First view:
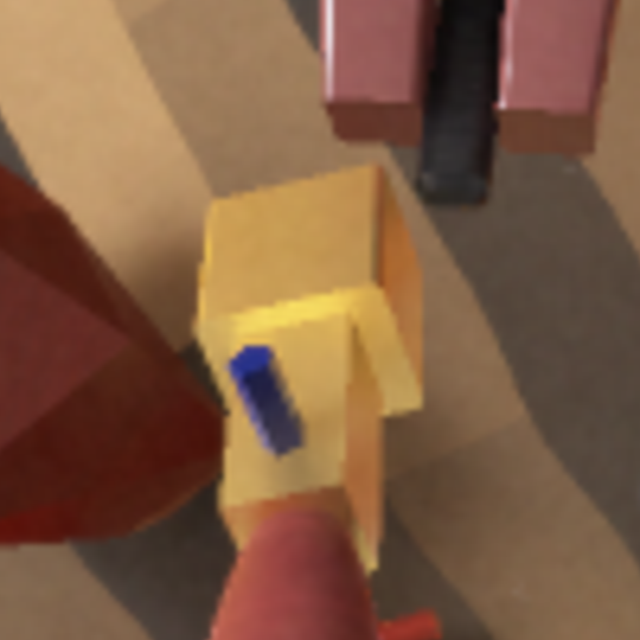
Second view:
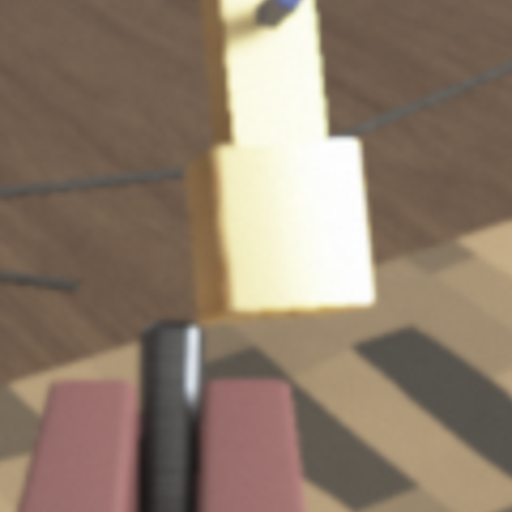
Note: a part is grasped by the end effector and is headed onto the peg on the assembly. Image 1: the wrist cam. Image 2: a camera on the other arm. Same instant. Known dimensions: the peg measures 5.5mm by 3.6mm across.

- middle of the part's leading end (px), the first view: (317, 240)
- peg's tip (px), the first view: (451, 198)
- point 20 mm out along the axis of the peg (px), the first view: (423, 411)
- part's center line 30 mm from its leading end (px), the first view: (300, 531)
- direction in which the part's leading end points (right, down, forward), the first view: [0.02, -0.67, 0.74]
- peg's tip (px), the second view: (172, 323)
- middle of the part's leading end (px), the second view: (284, 314)
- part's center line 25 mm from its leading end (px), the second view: (258, 32)
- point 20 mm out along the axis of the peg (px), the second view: (176, 97)
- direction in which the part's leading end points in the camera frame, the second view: [0.09, 0.99, -0.13]
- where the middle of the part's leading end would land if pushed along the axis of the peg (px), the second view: (284, 330)
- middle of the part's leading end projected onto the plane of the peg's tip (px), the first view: (320, 226)

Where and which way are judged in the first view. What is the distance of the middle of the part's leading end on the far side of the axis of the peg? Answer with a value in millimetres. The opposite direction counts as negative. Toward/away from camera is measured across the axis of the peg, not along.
5

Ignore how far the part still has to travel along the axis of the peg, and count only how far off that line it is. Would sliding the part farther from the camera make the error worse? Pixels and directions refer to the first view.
Yes

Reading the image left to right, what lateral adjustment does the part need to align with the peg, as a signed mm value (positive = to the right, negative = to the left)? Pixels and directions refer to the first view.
+9 mm

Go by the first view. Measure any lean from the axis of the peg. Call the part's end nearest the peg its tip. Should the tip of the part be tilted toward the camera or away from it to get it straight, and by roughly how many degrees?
Toward the camera, 8°

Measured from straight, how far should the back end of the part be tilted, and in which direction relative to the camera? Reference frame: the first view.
8°, away from the camera

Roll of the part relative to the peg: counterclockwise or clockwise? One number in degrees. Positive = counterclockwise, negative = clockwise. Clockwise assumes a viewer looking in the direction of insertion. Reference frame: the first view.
15

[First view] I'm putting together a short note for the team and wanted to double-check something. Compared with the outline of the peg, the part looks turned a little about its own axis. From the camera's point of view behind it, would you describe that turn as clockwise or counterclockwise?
Counterclockwise

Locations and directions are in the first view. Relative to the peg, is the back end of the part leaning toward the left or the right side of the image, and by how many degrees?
Toward the right side, 4 degrees

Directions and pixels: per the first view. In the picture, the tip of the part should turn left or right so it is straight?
right
